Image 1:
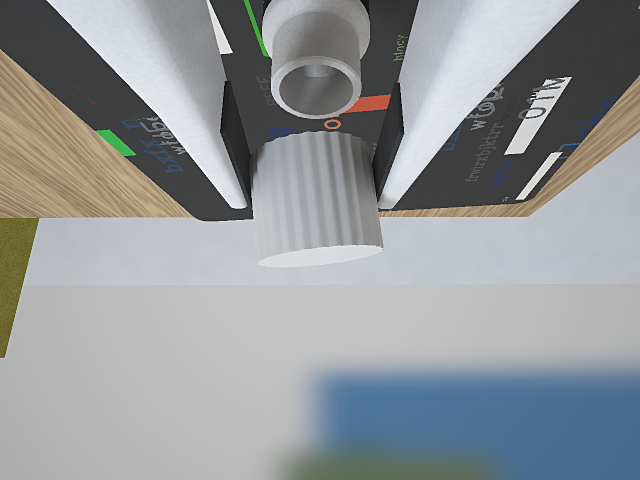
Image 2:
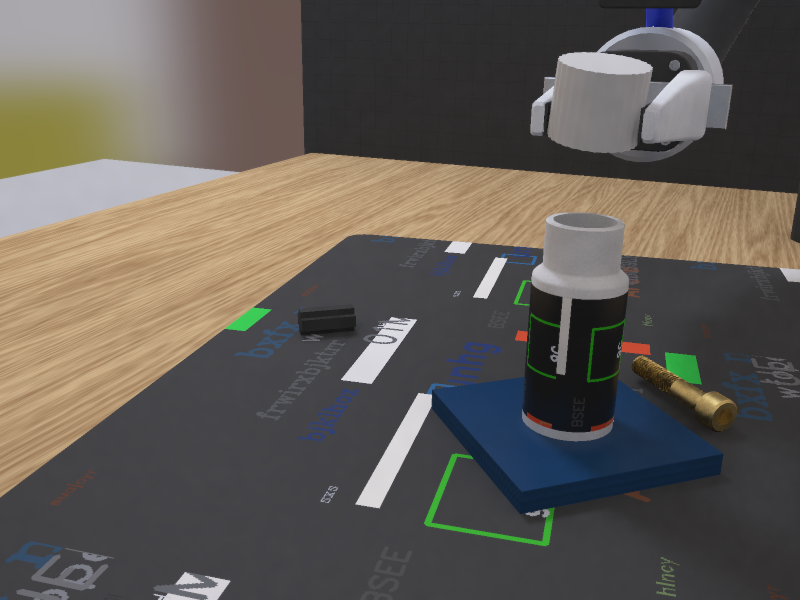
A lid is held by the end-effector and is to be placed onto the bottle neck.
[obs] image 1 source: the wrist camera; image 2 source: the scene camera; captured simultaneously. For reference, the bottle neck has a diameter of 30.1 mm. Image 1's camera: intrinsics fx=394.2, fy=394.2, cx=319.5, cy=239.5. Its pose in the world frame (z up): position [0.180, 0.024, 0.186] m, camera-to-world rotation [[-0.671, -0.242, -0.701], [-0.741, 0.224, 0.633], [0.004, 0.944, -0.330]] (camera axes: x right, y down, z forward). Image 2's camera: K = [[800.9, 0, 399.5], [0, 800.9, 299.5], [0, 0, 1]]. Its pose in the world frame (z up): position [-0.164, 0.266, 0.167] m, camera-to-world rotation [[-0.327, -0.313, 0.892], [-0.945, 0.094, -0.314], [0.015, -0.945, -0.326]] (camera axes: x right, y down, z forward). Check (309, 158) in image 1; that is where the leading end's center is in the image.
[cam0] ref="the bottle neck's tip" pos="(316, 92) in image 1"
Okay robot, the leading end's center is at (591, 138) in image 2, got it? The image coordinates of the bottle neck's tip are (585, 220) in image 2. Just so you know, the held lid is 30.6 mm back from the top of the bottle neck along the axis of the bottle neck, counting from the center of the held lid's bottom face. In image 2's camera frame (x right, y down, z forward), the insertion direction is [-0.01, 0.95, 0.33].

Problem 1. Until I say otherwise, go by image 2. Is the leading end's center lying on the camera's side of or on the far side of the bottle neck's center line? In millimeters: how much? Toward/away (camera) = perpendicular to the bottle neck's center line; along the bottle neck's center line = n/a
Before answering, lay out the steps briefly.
Image 2: leading end at (591, 138), bottle neck at (585, 220)
Image 1: leading end at (309, 158), bottle neck at (316, 92)
Let g be the gap along the axis, d the offset away from image 2's camera, and s the offset to the right in image 2
s ≈ -0.4 mm
In image 2 it looks 31.8 mm out along the axis: 0.97 g + 0.22 d = 31.8
In image 1 it looks 17.9 mm out along the axis: 0.77 g - 0.63 d - 0.11 s = 17.9
Solving: g = 30.7 mm, d = 9.2 mm
So: 9.2 mm to the far side
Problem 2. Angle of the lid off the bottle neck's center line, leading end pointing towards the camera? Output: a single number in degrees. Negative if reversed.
-10
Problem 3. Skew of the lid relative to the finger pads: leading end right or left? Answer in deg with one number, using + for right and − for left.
-6
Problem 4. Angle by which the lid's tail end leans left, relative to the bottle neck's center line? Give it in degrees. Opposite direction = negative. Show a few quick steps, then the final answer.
Leading end at (591, 138)
20 mm back along its center line: (600, 86)
If it were straight, that would be at (596, 84)
The difference has a component of 4.4 px right
At about 2.72 px/mm, that's 4.4 / 2.72 = 1.6 mm
Its tail end leans asin(1.6 / 20) = 5° that way, so its leading end points left
So: -5
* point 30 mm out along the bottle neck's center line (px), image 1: (316, 171)
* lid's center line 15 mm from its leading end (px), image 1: (315, 209)
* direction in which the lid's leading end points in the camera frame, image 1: [-0.11, -0.98, 0.18]
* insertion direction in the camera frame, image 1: [0.00, -0.94, 0.33]
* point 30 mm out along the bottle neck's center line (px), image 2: (592, 142)
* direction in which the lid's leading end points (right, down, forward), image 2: [-0.05, 0.87, 0.49]
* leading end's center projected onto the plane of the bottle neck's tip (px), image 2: (584, 215)
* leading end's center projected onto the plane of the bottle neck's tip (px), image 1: (309, 72)
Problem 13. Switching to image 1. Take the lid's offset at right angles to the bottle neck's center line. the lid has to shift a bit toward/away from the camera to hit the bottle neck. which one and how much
away, 8.7 mm
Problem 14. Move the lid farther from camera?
Yes
